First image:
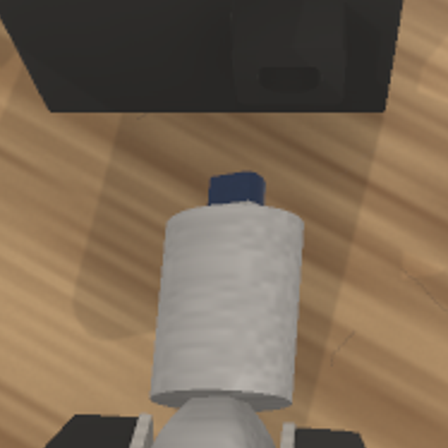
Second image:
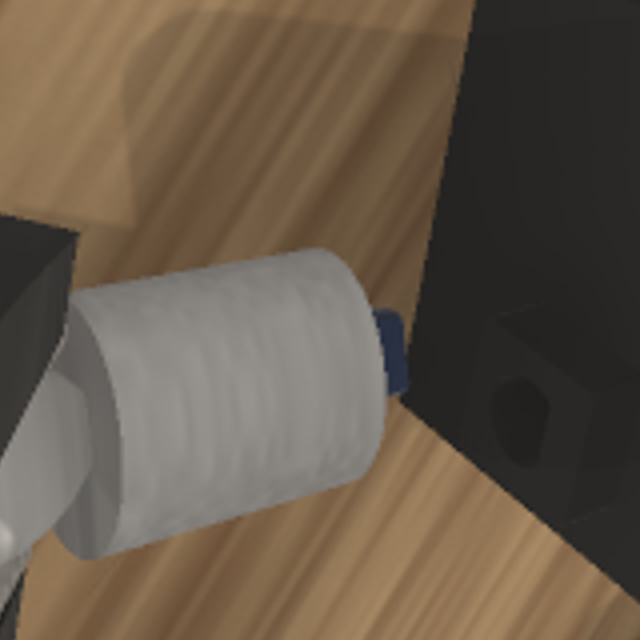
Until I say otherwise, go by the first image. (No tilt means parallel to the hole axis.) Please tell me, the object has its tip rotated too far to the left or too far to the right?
Too far to the right.
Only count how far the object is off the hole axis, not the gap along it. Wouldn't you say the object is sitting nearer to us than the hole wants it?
No
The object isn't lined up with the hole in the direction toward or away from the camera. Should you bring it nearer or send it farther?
Nearer
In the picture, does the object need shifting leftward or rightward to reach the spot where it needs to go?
It needs shifting rightward.
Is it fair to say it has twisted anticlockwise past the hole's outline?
Yes
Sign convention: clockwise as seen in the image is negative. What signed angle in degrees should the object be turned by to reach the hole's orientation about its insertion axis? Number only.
-28
